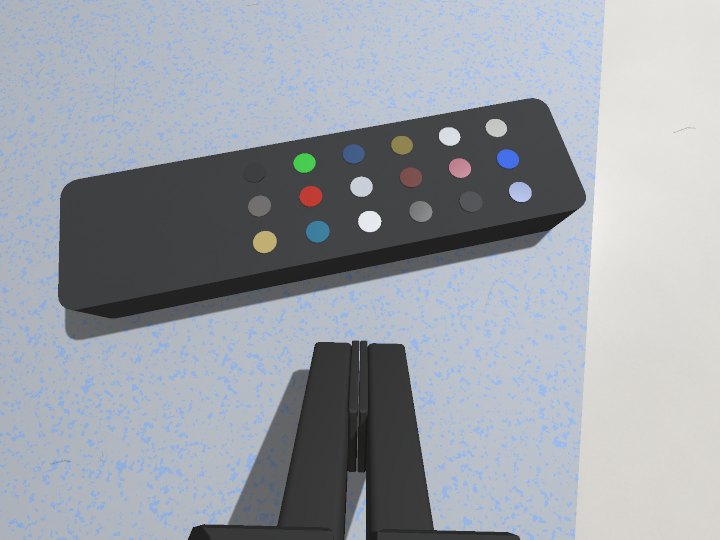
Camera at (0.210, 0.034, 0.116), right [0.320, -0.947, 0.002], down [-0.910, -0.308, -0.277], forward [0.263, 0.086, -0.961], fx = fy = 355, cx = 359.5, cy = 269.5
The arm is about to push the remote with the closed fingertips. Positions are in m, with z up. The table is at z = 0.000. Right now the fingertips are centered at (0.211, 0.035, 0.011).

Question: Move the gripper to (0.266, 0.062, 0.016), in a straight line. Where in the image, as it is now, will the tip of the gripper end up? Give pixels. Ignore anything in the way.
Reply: (331, 171)

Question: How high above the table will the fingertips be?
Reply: 0.016 m

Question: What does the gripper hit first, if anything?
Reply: The remote
